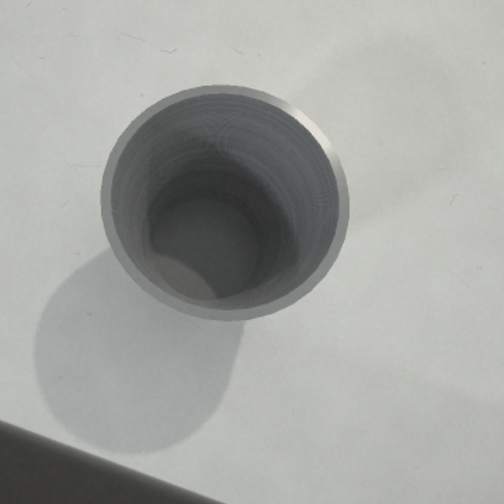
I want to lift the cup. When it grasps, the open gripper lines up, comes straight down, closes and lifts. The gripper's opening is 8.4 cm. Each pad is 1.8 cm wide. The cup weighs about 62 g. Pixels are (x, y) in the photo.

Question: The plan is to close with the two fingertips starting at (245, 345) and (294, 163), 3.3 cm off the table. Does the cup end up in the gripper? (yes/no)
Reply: yes
